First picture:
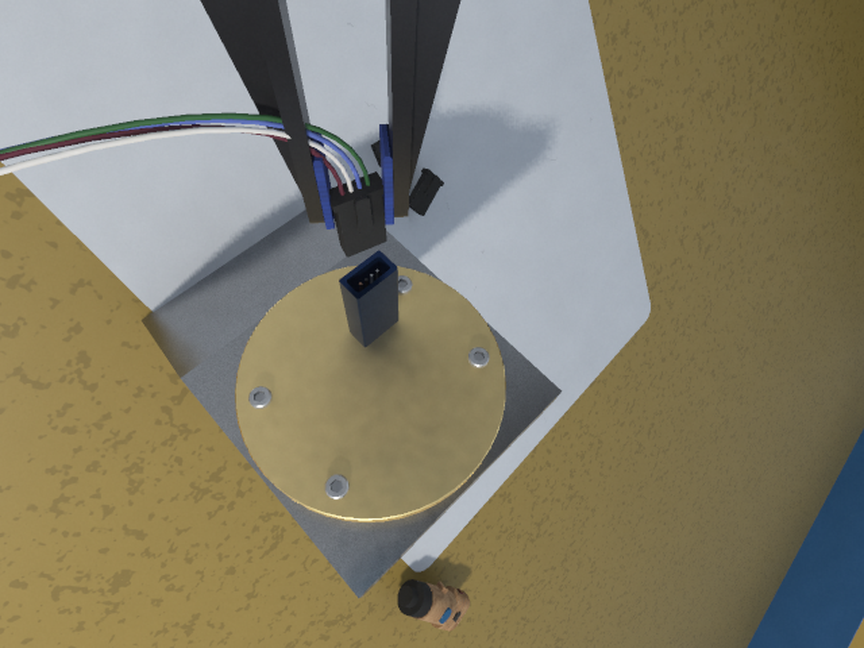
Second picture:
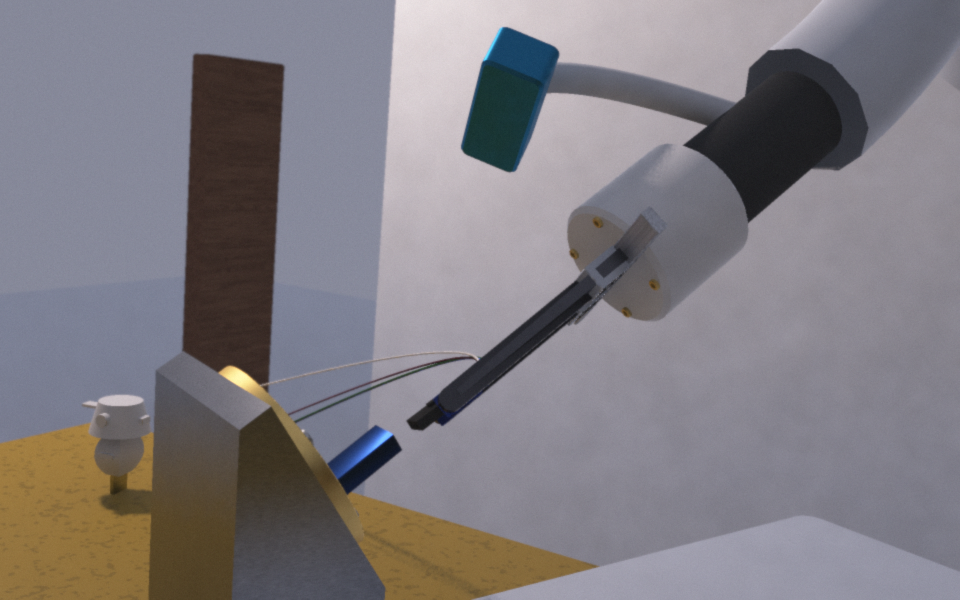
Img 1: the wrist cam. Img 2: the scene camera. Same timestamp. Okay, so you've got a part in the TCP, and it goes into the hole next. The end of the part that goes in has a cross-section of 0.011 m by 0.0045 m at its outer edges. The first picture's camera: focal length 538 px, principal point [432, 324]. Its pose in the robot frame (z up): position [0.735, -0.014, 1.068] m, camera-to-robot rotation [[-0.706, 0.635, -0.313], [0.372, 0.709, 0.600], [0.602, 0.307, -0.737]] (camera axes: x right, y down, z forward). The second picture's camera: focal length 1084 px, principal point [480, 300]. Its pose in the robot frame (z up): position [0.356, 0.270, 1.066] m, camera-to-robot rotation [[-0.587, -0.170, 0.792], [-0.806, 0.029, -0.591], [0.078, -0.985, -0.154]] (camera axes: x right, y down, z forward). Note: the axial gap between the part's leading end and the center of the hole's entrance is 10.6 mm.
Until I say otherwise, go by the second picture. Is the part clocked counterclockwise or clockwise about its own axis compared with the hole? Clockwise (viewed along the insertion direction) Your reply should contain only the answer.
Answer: clockwise
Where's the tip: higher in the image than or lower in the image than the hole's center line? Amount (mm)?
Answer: lower, 2.6 mm
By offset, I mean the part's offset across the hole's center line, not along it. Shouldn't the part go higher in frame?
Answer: Yes
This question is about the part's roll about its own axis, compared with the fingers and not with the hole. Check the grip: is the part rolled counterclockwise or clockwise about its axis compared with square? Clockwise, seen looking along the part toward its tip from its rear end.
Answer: counterclockwise
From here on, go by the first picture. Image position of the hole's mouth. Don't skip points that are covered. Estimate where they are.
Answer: [368, 274]
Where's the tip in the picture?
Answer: [363, 243]
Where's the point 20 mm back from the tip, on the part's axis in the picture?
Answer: [355, 189]
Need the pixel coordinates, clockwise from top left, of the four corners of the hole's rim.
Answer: [345, 280], [378, 255], [391, 267], [358, 293]
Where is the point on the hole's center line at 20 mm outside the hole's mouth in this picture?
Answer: [363, 229]
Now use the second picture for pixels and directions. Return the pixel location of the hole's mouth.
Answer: [388, 437]
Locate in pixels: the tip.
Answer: [414, 425]
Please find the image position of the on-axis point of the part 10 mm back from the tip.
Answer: [433, 410]
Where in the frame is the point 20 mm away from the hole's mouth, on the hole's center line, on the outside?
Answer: [428, 405]
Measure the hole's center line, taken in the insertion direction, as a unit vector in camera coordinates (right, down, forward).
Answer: [-0.73, 0.57, -0.38]
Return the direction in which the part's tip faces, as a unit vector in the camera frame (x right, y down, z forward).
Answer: [-0.74, 0.54, -0.40]
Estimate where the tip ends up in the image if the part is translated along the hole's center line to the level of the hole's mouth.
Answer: [393, 442]
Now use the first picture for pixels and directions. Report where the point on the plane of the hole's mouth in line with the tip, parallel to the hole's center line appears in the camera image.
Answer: [366, 266]
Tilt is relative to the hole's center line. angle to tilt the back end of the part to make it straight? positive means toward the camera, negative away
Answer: +2°
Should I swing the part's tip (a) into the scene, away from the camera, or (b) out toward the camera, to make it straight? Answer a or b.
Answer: a
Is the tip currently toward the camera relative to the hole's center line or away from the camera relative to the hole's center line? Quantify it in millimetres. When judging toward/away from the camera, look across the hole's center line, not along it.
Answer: away, 2.6 mm
